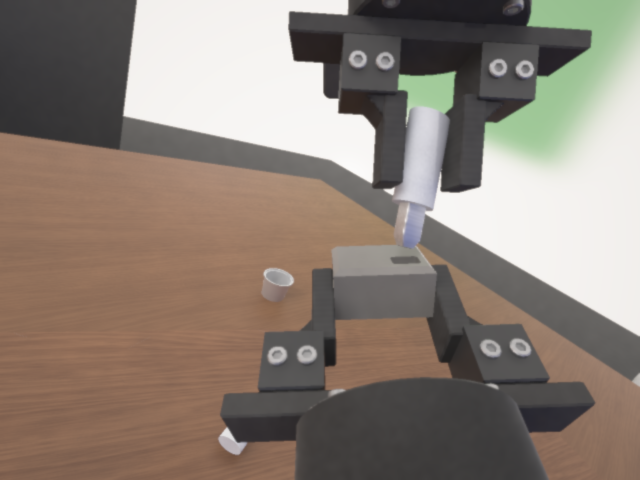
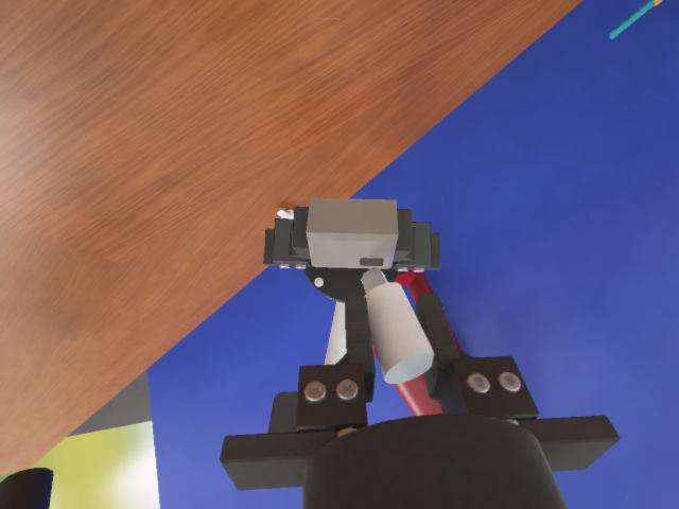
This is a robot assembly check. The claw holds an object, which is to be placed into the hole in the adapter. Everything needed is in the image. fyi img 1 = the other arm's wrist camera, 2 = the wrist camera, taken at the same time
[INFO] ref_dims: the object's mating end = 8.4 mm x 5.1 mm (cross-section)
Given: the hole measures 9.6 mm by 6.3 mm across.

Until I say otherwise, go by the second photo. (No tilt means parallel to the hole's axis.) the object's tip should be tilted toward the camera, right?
yes

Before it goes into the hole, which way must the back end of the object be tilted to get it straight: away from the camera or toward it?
The back end must be tilted 21° away from the camera.

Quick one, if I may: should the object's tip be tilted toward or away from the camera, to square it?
Toward

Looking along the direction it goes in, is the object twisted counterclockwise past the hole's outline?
Yes.

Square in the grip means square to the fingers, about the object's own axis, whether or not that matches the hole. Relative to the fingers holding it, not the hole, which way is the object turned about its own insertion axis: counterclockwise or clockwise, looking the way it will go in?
Counterclockwise

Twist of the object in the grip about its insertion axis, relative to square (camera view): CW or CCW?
CCW

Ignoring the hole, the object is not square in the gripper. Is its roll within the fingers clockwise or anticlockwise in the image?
Anticlockwise

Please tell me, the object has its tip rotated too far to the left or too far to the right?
Too far to the left.

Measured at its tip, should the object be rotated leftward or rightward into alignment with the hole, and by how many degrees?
Rightward, 14°

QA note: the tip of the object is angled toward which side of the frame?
Left
